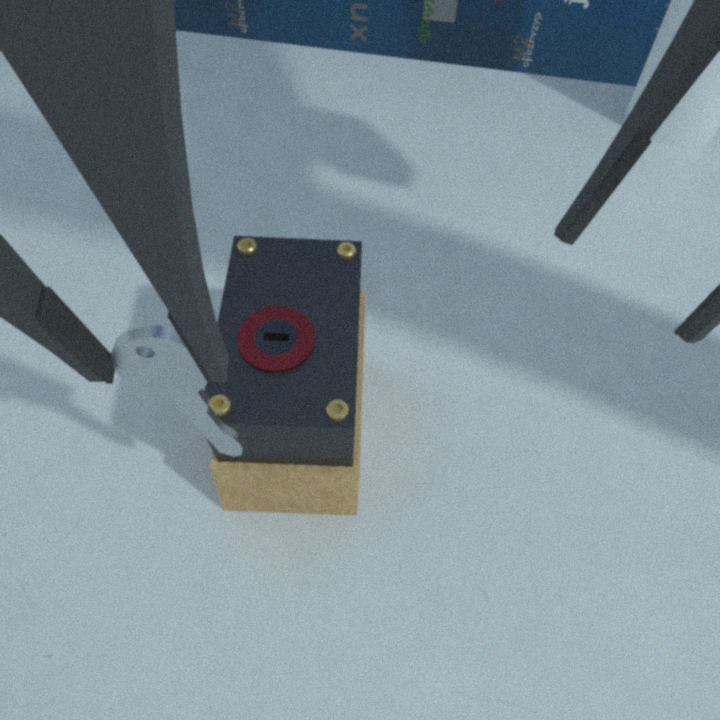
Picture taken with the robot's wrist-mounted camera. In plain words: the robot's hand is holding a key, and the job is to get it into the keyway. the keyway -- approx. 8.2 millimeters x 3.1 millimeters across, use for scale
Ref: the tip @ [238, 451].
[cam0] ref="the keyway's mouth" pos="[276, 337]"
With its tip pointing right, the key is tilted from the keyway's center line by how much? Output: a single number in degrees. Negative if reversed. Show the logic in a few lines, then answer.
Tip at [238, 451]
30 mm back along its center line: [183, 388]
If it were straight, that would be at [218, 402]
The difference has a component of 32.1 px left
At about 4.37 px/mm, that's 32.1 / 4.37 = 7.3 mm
Its rear end leans asin(7.3 / 30) = 14° that way, so its tip points right
Answer: +14
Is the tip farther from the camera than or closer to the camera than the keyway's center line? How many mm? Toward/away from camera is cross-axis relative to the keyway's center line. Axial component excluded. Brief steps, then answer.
Tip at [238, 451], keyway at [276, 337]
Gap along the axis ≈ 1.7 mm
Pushed straight in, it lands at [239, 454]
Its miss has a component of 103.7 px closer to the camera
Scale that way ≈ 2.91 px/mm
Offset = 103.7 / 2.91 = 35.6 mm
Answer: 35.6 mm closer
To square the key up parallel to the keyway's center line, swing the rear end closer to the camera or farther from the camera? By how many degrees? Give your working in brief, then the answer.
Tip at [238, 451]
30 mm back along its center line: [183, 388]
If it were straight, that would be at [218, 402]
The difference has a component of 26.7 px farther from the camera
At about 3.65 px/mm, that's 26.7 / 3.65 = 7.3 mm
Its rear end leans asin(7.3 / 30) = 14° that way, so its tip points closer to the camera
Answer: 14° closer
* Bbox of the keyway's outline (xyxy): [262, 332, 289, 341]
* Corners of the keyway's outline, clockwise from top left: [263, 332], [289, 333], [288, 341], [262, 340]
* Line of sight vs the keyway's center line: 34°
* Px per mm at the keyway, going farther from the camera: 2.6
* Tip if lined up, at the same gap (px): [275, 333]
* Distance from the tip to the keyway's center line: 40.5 mm
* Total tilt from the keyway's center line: 20°
